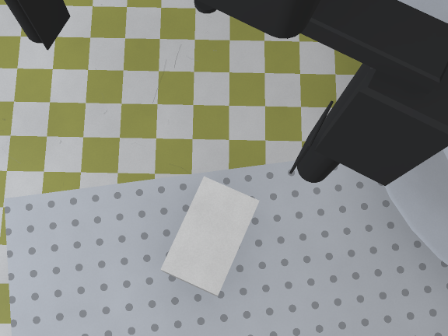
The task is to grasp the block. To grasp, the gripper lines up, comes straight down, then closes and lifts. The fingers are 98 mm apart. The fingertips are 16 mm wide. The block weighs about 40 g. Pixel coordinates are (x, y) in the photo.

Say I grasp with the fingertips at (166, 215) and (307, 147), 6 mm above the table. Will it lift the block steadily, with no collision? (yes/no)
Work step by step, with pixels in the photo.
Way in: clear.
The fingers overlap it by 15 mm from their tips.
They only catch its edge, so the first finger pushes it aside.
Answer: no
